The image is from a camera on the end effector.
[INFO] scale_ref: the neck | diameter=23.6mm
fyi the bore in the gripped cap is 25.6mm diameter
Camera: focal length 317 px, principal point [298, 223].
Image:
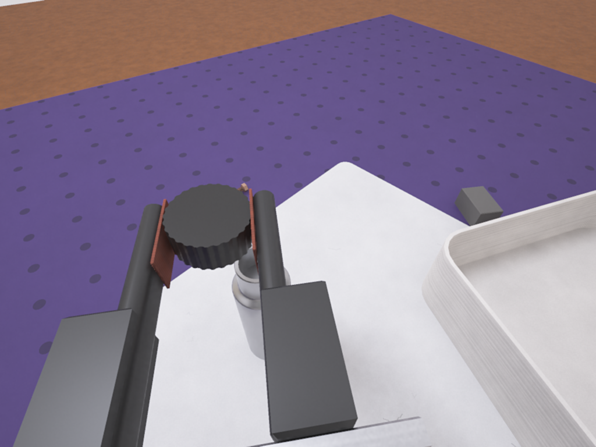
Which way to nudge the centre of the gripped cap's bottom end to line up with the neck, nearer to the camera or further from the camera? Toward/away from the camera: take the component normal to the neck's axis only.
Further

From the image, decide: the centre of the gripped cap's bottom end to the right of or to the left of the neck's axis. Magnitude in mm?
15.6 mm left

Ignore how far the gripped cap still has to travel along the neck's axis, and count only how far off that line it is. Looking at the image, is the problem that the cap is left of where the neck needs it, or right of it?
It's left of it.

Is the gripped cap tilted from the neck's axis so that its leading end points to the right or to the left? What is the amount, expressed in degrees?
2.4° left

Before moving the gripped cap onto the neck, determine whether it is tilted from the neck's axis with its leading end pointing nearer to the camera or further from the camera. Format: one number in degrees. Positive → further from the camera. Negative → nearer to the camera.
+1.3

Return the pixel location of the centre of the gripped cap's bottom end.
[214, 236]

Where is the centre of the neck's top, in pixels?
[257, 262]

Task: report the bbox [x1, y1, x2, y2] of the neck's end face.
[234, 244, 280, 282]

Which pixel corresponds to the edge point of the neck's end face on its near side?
[263, 281]

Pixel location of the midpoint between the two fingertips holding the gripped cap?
[212, 207]

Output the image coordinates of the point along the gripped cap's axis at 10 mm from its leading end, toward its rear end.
[209, 218]

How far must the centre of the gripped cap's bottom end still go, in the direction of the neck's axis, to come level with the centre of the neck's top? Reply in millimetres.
33.9 mm

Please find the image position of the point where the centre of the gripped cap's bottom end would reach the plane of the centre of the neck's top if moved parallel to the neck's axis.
[228, 282]

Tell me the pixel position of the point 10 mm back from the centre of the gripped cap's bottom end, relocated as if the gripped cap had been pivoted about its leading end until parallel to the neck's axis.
[208, 218]
